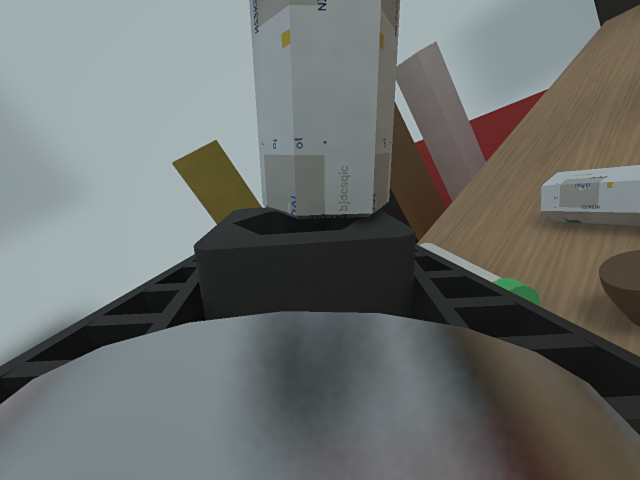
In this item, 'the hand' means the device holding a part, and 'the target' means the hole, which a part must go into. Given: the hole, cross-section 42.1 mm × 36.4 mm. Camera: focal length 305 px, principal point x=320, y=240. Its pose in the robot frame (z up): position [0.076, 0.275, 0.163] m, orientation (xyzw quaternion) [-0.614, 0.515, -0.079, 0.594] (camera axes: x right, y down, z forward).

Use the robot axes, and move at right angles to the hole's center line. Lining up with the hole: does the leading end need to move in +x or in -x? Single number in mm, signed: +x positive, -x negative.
-7
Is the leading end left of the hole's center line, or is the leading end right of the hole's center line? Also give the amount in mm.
Right, 9 mm
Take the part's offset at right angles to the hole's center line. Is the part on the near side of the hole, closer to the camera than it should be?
No
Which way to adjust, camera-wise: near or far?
Near.
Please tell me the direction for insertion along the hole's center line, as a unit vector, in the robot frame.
[-0.31, 0.36, -0.88]
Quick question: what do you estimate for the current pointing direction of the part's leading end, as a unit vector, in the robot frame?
[-0.30, 0.41, -0.86]
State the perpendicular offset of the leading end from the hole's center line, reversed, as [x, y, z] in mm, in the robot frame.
[-7.3, 4.2, 4.3]
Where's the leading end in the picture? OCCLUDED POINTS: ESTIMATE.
x=327, y=206
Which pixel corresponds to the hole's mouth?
x=300, y=218
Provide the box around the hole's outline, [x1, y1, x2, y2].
[235, 208, 363, 234]
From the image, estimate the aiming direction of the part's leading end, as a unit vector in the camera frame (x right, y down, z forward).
[0.01, 0.96, 0.29]
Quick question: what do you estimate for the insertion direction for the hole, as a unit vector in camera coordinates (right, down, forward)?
[0.05, 0.96, 0.26]
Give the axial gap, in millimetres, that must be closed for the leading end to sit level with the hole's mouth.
3 mm
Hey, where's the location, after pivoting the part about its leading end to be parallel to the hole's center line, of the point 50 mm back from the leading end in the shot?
x=319, y=29
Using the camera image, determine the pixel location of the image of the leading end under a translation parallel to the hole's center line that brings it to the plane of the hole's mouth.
x=327, y=215
